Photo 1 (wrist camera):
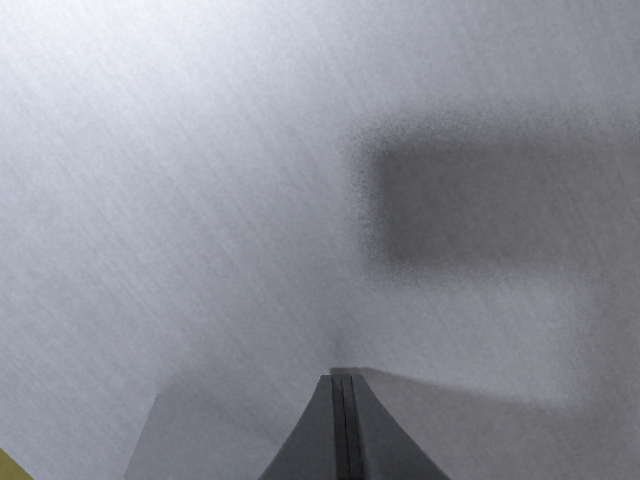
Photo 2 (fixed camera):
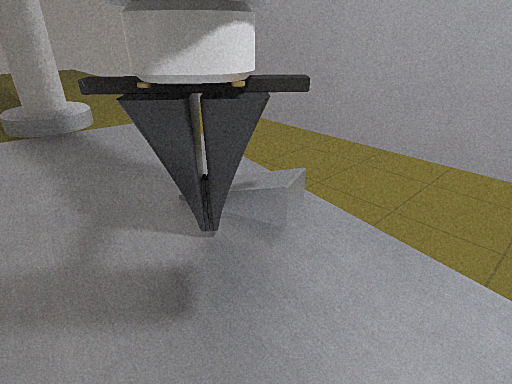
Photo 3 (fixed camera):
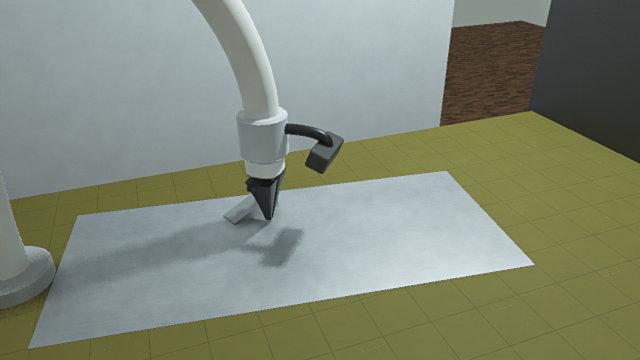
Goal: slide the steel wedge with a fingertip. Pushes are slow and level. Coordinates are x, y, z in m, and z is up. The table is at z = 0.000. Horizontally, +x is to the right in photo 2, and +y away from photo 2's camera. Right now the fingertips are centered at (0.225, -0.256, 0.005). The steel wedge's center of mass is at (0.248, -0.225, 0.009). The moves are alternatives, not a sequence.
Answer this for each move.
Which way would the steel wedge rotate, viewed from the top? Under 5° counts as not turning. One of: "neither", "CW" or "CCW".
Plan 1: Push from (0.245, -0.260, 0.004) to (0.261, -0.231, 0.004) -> CCW
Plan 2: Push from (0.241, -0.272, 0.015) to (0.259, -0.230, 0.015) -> CCW
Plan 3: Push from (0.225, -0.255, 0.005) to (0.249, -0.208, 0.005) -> CW
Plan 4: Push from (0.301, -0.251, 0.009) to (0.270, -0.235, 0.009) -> neither
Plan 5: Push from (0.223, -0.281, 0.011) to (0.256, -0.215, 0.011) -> CCW
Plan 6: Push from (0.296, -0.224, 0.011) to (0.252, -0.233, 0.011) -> CW
